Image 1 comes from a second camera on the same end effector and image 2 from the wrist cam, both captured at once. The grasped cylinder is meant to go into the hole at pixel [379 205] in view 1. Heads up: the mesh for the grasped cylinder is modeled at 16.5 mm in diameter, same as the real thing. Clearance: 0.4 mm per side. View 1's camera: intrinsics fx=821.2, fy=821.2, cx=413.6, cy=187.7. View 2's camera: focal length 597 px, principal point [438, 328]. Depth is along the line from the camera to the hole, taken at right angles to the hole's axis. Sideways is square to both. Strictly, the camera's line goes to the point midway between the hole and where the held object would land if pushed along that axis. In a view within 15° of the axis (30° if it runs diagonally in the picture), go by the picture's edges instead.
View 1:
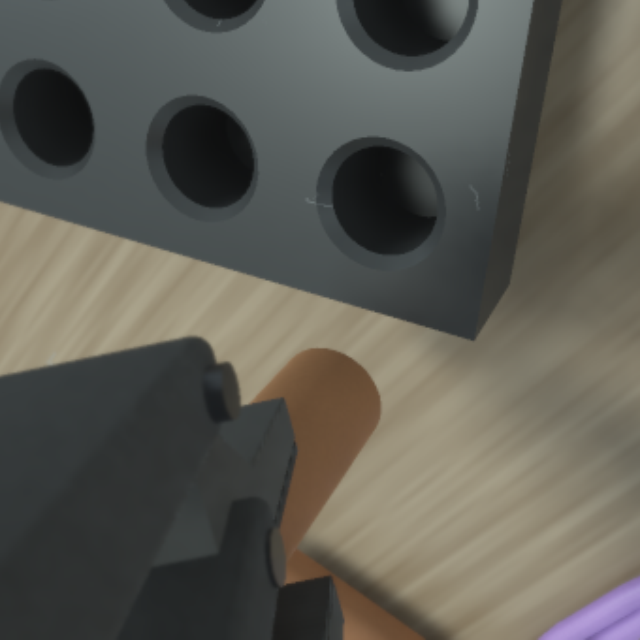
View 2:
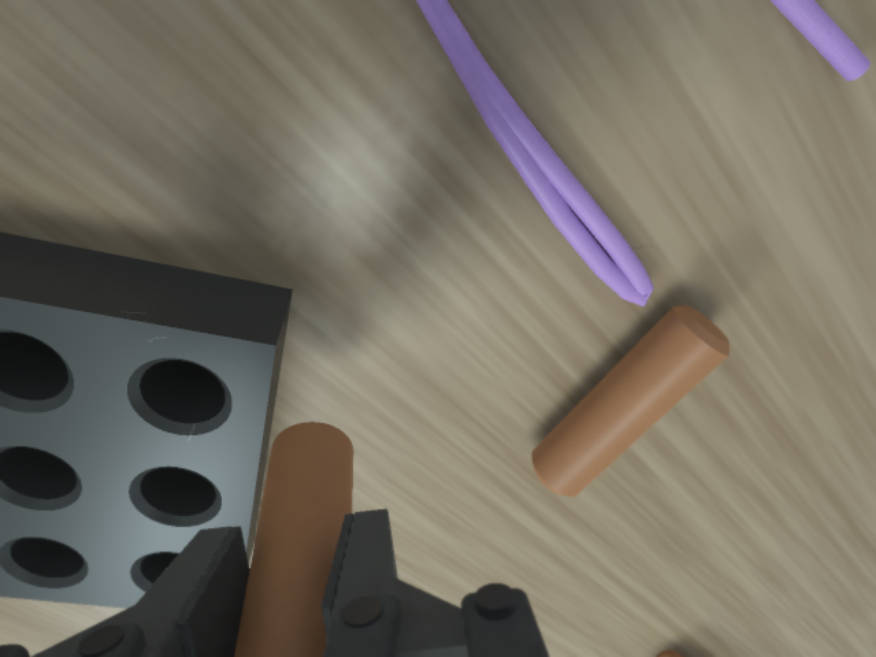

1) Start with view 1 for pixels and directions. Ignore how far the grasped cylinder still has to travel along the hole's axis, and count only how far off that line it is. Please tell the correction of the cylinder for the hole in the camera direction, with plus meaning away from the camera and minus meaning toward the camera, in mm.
-24.0 mm

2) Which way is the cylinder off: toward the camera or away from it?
Away from the camera, 24.0 mm.

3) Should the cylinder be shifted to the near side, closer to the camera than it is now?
Yes

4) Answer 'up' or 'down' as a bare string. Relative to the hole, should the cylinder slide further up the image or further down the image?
up
